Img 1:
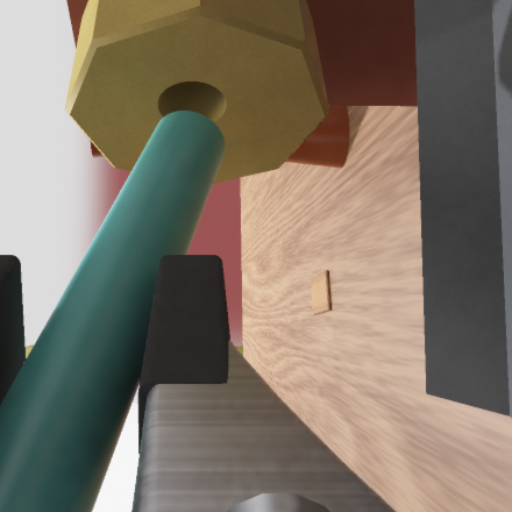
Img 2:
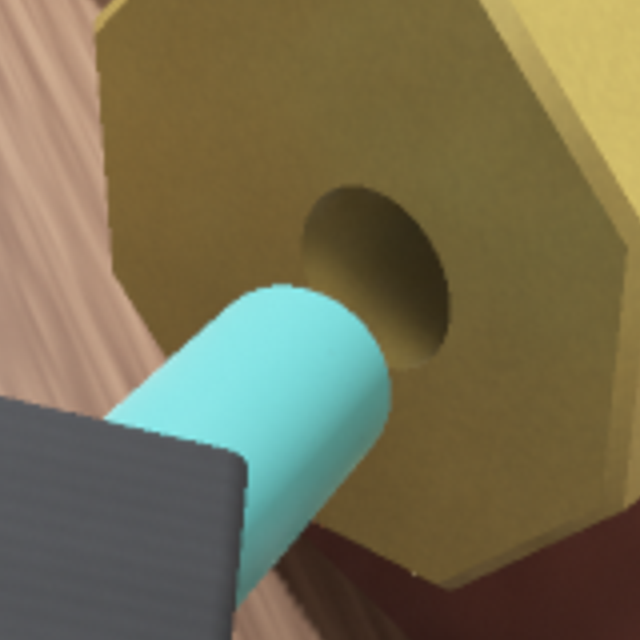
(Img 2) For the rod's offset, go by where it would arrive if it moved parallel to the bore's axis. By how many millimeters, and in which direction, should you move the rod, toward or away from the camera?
1.5 mm away from the camera

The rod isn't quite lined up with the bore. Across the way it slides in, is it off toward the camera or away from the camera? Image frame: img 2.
toward

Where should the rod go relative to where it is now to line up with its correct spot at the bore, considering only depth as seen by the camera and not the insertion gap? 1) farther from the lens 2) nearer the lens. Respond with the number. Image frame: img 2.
1

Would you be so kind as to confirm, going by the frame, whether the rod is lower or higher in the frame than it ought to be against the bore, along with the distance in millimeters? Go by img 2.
Lower, 3.2 mm

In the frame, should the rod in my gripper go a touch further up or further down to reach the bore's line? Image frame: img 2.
up

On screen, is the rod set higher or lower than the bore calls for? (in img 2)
lower

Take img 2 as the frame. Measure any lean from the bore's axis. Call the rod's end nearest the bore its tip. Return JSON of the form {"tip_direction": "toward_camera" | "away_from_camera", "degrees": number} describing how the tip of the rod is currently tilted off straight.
{"tip_direction": "away_from_camera", "degrees": 20}

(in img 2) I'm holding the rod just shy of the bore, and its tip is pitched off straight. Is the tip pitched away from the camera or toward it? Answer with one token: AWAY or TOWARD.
AWAY

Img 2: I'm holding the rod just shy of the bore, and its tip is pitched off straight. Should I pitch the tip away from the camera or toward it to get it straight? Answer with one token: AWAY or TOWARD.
TOWARD
